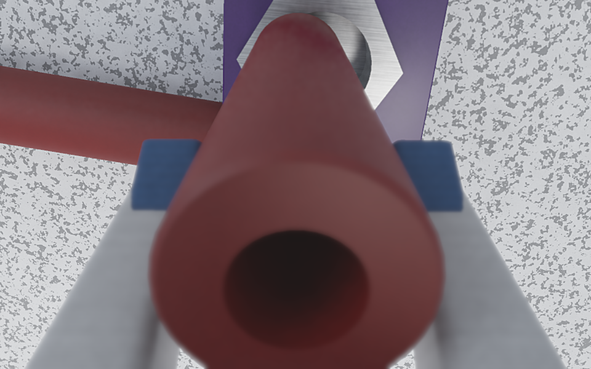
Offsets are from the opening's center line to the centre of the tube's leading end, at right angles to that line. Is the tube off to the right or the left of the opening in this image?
The left
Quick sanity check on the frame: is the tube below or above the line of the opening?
Above
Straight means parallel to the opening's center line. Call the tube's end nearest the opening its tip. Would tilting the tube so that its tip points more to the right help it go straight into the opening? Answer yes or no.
yes
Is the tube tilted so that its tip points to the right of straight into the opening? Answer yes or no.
no
